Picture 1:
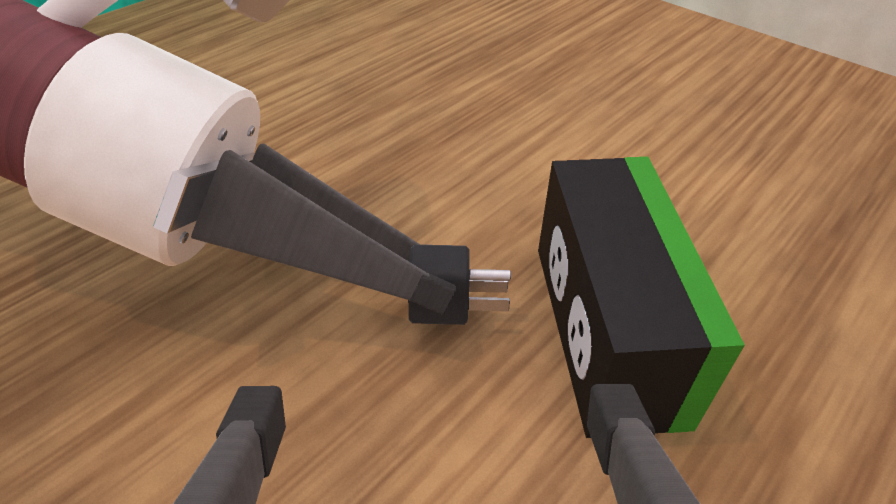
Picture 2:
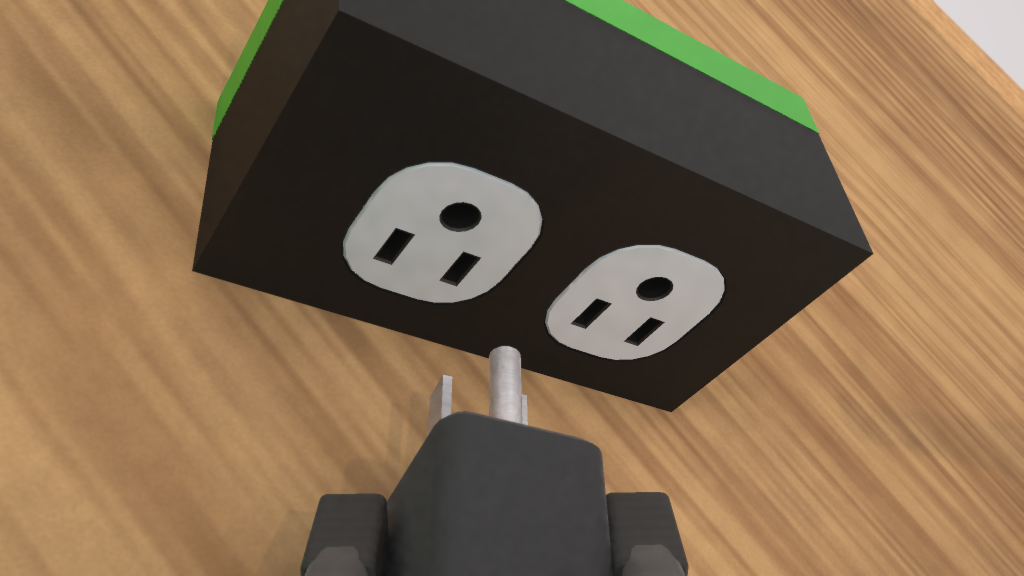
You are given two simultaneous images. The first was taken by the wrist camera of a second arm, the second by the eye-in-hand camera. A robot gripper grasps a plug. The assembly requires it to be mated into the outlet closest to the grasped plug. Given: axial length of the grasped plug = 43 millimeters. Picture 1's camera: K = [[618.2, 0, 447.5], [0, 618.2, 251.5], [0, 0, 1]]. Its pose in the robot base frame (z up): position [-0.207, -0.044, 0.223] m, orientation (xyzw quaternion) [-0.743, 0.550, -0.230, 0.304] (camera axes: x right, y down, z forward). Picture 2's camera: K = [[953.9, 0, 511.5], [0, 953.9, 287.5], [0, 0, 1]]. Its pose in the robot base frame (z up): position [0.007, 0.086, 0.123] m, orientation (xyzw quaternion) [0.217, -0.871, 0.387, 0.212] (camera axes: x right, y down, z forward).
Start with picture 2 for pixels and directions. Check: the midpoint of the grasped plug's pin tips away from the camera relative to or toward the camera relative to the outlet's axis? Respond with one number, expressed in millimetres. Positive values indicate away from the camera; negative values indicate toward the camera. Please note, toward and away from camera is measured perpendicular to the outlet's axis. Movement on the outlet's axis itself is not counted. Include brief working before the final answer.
Picture 2: tip at (490, 375), outlet at (442, 239)
Picture 1: tip at (509, 286), outlet at (557, 263)
Let g be the gap along the axis, d the offset away from picture 2's camera, and s the offset to the right in picture 2
s ≈ 5.8 mm
In picture 2 it looks 21.7 mm out along the axis: 0.73 g + 0.68 d - 0.02 s = 21.7
In picture 1 it looks 8.8 mm across the axis (down is positive): 0.97 d + 0.23 s = 8.8
Solving: g = 22.7 mm, d = 7.7 mm
So: 7.7
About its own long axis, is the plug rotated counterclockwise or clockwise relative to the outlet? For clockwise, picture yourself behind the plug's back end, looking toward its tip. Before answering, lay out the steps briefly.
Across its tip, its midline runs from (447, 365) to (531, 386)
Matched to the outlet, that would run from (450, 360) to (528, 390)
So it's rolled about 9° counterclockwise
So: counterclockwise
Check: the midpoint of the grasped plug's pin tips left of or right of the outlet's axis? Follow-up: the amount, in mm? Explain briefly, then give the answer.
Tip at (490, 375), outlet at (442, 239)
Gap along the axis ≈ 22.7 mm
Pushed straight in, it lands at (479, 267)
Its miss has a component of 34.5 px right
Scale that way ≈ 5.94 px/mm
Offset = 34.5 / 5.94 = 5.8 mm
So: 5.8 mm right
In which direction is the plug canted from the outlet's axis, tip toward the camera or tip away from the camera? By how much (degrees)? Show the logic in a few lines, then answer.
If it were straight, the plug would be seen about 55° from end-on
It's seen about 52° from end-on
Its back end leans 55 - 52 = 3° toward the camera, so its tip points away from the camera
So: 3° away
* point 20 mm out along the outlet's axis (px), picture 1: (513, 265)
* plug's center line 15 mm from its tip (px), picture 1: (475, 285)
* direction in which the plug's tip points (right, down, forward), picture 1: [1.00, 0.03, -0.01]
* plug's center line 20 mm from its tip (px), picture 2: (490, 487)
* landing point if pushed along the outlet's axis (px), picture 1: (560, 283)
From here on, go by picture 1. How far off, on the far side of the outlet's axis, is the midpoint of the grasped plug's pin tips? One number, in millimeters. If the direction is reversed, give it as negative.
-3.7
